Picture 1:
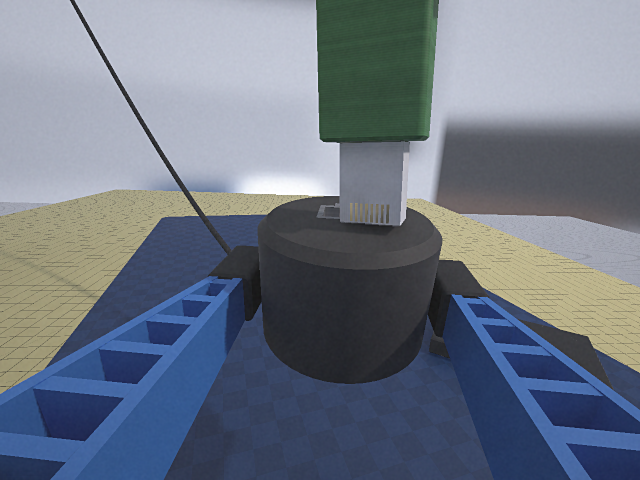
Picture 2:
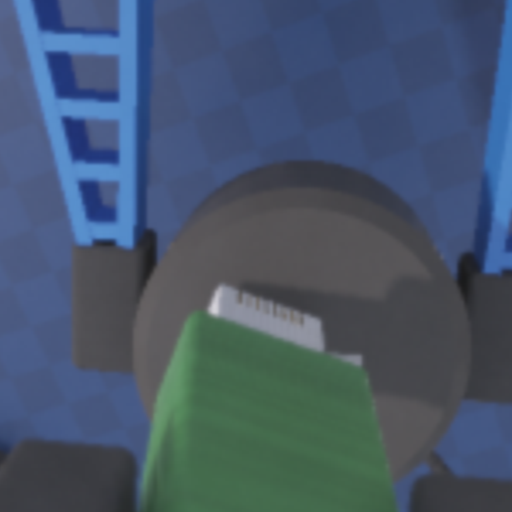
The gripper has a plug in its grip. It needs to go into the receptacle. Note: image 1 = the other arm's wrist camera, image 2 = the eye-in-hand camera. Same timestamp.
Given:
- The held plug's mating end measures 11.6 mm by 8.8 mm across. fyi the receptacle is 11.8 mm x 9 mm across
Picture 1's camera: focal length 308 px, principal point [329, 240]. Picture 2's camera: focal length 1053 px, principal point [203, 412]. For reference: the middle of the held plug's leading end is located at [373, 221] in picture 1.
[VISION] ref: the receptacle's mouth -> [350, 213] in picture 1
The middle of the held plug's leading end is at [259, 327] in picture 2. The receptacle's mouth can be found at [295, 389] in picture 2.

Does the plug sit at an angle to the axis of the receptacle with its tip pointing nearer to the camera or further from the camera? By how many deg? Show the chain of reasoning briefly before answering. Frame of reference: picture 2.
Tip at [259, 327]
30 mm back along its center line: [262, 465]
If it were straight, that would be at [242, 424]
The difference has a component of 39.7 px further from the camera
At about 11.03 px/mm, that's 39.7 / 11.03 = 3.6 mm
Its back end leans asin(3.6 / 30) = 7° that way, so its tip points nearer to the camera
Answer: Nearer, 7°
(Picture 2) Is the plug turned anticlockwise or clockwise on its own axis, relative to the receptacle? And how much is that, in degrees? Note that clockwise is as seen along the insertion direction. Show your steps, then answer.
Across its tip, its midline runs from [209, 309] to [307, 344]
Matched to the receptacle, that would run from [206, 324] to [311, 330]
So it's rolled about 17° clockwise
Answer: Clockwise, 17°
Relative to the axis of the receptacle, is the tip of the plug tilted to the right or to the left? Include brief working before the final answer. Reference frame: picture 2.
Tip at [259, 327]
30 mm back along its center line: [262, 465]
If it were straight, that would be at [242, 424]
The difference has a component of 23.9 px to the right
At about 11.92 px/mm, that's 23.9 / 11.92 = 2.0 mm
Its back end leans asin(2.0 / 30) = 4° that way, so its tip points to the left
Answer: Left
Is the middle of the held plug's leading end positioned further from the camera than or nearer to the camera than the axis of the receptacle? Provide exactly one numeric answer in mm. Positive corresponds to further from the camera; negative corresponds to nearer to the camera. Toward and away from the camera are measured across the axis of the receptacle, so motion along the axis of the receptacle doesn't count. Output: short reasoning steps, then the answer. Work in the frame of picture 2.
Picture 2: tip at [259, 327], receptacle at [295, 389]
Picture 1: tip at [373, 221], receptacle at [350, 213]
Let g be the gap along the axis, d the offset away from picture 2's camera, and s the offset to the right in picture 2
s ≈ -4.7 mm
In picture 2 it looks -6.6 mm out along the axis: 0.32 g + 0.94 d + 0.06 s = -6.6
In picture 1 it looks -1.3 mm out along the axis: 0.95 g + 0.31 d = -1.3
Solving: g = 0.9 mm, d = -7.0 mm
Answer: -7.0
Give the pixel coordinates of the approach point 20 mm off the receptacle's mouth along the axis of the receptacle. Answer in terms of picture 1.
[357, 115]
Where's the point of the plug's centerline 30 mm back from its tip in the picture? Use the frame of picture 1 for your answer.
[377, 48]
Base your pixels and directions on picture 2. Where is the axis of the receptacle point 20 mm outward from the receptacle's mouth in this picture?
[292, 457]
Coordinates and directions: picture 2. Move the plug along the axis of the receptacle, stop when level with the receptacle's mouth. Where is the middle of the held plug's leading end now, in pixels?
[259, 325]
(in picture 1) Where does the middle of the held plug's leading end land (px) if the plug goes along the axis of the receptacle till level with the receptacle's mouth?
[372, 225]
